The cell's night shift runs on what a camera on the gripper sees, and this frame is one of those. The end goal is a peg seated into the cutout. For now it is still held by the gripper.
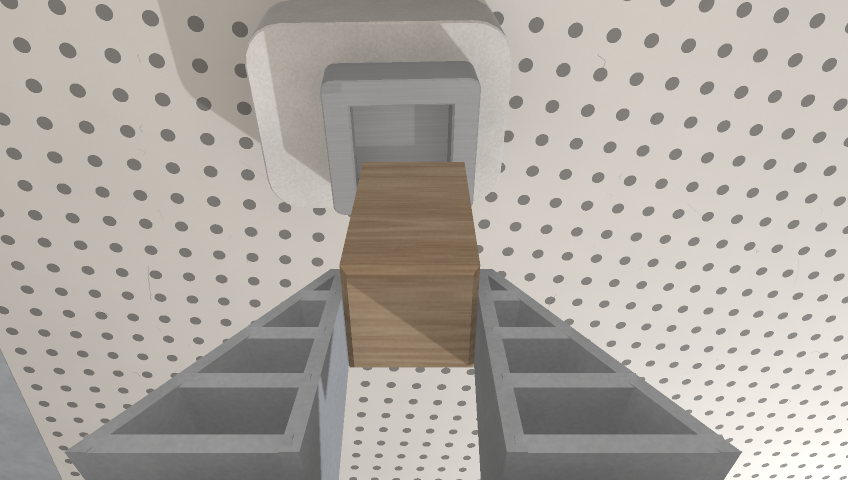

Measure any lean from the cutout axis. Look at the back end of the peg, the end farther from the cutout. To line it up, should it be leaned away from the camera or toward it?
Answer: Away

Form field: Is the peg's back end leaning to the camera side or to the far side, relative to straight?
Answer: The back end leans 6° to the camera side.

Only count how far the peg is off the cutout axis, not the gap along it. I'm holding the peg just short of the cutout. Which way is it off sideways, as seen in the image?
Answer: Right.

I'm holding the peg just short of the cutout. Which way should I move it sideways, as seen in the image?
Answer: Left.

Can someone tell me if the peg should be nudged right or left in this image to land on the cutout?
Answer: It should be nudged left.

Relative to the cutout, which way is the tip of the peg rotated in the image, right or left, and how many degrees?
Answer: Right, 3 degrees

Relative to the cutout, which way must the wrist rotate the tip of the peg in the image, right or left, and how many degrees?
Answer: Left, 3 degrees

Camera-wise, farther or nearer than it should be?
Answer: Farther
